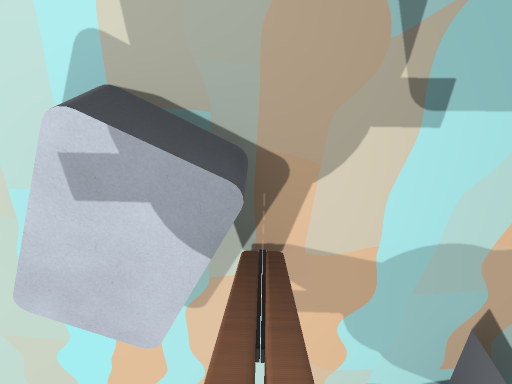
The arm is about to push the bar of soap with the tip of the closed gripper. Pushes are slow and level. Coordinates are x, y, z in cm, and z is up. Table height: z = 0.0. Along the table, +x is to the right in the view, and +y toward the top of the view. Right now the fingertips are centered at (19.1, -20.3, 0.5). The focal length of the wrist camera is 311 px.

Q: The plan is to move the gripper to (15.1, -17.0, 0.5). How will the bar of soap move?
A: It slides, and turns counterclockwise by about 35° (seen from above).
